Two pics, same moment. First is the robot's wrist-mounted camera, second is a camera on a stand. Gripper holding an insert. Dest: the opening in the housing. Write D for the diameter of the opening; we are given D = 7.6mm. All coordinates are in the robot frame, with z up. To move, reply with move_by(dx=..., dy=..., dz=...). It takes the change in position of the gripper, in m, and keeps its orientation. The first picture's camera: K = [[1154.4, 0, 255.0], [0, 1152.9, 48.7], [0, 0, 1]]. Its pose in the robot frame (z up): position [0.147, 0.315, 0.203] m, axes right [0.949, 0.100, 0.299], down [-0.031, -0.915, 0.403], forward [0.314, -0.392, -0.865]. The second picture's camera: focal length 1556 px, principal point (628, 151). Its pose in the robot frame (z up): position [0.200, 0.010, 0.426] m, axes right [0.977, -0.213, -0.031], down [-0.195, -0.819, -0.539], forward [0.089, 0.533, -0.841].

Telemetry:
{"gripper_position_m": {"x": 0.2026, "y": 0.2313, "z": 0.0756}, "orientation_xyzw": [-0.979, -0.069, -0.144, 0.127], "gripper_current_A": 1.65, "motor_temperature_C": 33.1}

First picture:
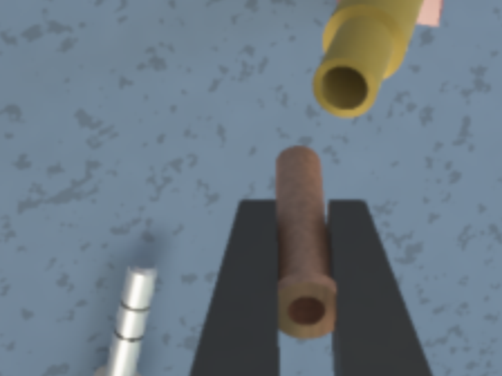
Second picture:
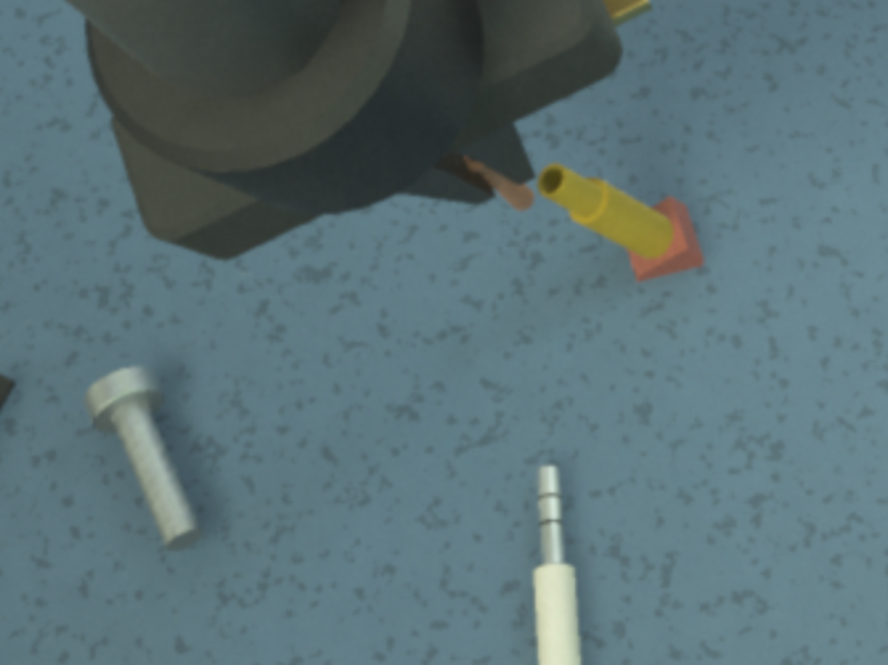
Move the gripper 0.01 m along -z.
move_by(dx=0.0000, dy=0.0000, dz=-0.0100)
